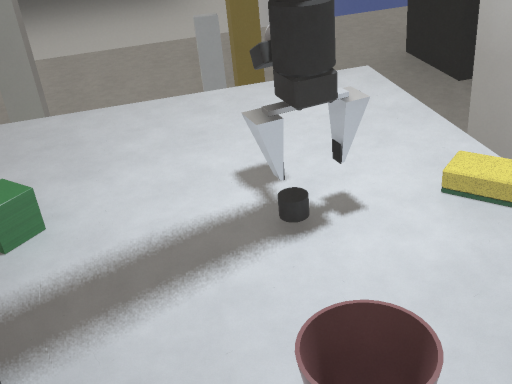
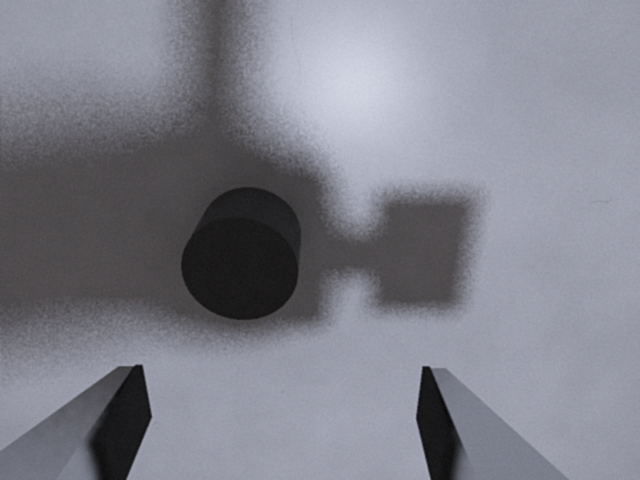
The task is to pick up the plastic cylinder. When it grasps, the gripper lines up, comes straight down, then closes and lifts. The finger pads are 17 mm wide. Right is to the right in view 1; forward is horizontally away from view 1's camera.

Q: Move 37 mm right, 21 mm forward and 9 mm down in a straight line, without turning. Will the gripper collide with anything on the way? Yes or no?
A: No
